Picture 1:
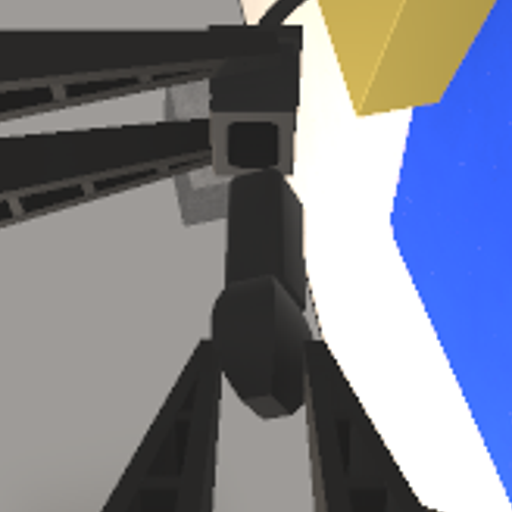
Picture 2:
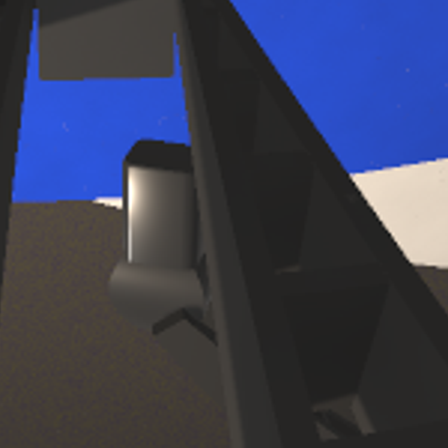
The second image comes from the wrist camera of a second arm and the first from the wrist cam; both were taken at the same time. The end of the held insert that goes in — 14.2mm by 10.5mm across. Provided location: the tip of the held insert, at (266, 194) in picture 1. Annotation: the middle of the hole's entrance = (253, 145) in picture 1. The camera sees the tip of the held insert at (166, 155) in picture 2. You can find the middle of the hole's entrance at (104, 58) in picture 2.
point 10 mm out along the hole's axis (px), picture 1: (252, 183)
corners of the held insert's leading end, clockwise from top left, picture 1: (225, 179), (277, 165), (305, 208), (255, 220)
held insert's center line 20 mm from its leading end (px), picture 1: (266, 289)
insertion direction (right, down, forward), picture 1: [-0.04, -0.77, 0.64]
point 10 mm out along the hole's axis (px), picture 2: (104, 111)
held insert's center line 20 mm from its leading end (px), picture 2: (164, 243)
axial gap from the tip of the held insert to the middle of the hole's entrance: 21 mm
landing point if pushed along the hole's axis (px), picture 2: (167, 50)
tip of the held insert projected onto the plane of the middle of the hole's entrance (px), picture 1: (266, 109)

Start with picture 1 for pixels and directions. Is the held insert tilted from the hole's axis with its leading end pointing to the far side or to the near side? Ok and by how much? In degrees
0.0 degrees

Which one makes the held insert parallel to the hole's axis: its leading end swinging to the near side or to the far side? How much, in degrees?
0.0 degrees

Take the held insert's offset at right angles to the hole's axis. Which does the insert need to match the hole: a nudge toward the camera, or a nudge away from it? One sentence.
It needs a nudge away from the camera.

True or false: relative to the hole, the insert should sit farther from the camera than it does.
True

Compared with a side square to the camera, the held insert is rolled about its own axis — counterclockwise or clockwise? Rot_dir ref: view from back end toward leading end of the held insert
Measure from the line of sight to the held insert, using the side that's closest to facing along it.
counterclockwise

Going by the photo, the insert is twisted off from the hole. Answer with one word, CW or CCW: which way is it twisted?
CCW

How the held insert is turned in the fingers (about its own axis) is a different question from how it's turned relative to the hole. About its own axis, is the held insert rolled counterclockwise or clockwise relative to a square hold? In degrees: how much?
23.3 degrees counterclockwise

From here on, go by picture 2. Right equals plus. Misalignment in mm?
11 mm
